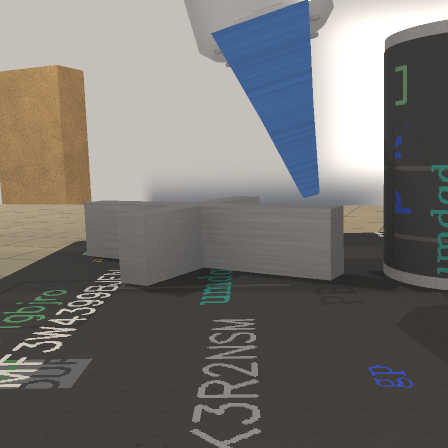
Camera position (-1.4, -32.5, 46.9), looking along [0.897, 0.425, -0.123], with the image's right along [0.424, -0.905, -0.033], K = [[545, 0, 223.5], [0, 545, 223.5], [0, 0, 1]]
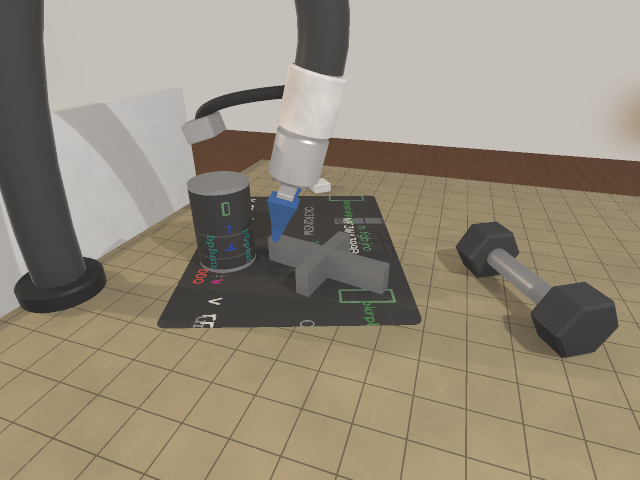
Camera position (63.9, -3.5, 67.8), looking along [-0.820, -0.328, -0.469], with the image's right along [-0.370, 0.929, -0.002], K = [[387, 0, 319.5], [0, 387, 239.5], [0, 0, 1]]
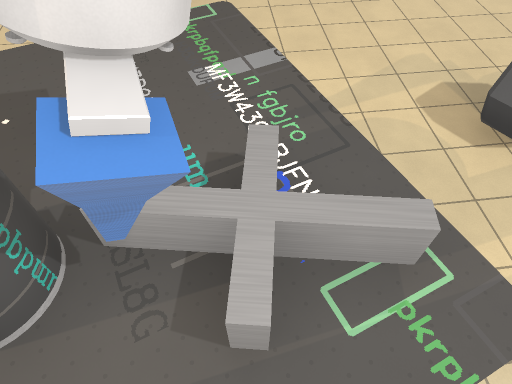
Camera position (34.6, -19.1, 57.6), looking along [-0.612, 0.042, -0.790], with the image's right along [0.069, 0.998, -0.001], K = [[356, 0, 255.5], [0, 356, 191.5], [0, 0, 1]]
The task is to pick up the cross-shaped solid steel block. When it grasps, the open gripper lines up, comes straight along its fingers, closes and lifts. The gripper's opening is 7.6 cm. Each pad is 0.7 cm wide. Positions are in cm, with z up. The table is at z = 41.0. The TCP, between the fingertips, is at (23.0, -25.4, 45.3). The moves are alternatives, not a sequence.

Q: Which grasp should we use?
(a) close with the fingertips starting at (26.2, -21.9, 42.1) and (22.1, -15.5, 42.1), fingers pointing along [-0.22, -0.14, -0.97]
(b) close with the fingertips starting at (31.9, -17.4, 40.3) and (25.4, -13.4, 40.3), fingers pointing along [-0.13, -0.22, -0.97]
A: (a)
